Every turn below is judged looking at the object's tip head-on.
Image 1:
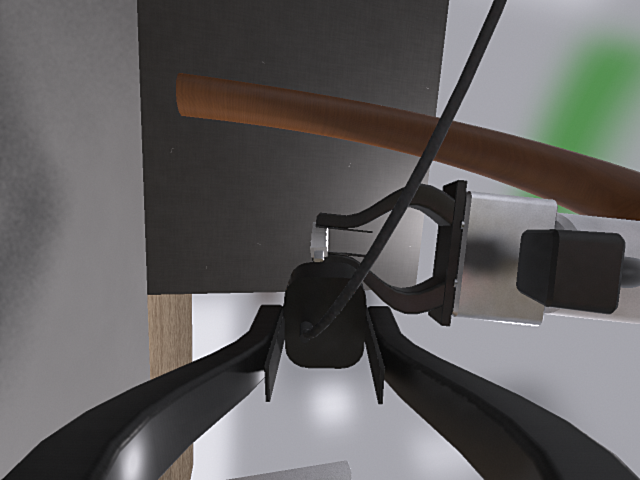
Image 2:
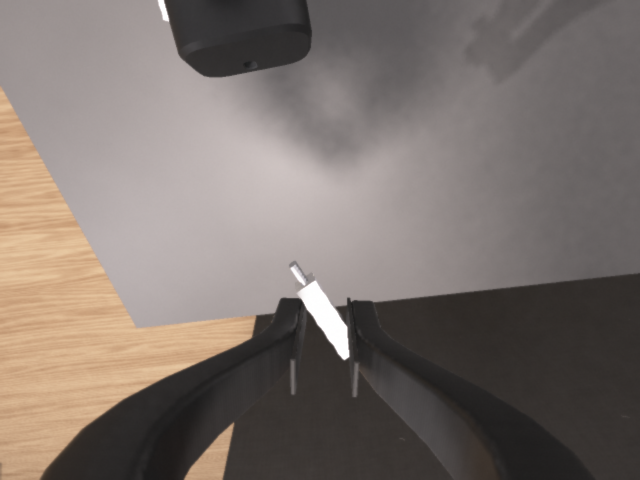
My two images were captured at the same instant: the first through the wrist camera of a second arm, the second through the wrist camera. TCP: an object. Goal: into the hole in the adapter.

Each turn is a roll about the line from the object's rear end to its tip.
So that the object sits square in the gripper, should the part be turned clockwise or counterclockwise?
Clockwise

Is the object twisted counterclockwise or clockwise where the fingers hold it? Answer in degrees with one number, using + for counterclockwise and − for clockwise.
11

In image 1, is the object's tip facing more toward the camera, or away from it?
Toward
